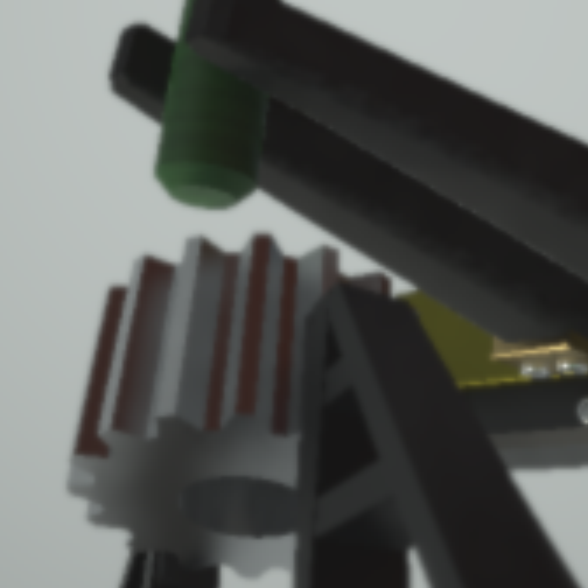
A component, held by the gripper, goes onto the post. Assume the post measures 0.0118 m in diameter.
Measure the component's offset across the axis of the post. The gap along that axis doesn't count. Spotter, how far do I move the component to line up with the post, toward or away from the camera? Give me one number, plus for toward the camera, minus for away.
+3.1 mm
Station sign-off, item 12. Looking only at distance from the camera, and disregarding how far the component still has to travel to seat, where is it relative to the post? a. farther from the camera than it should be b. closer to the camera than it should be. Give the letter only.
a
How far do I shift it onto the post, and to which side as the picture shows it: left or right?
8.4 mm to the left
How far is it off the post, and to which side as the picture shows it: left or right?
8.4 mm to the right
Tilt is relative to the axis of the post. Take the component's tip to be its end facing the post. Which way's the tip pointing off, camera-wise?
Away from the camera.
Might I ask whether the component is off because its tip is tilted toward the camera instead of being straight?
No
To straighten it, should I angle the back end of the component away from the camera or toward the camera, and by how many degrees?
Away from the camera, 26 degrees
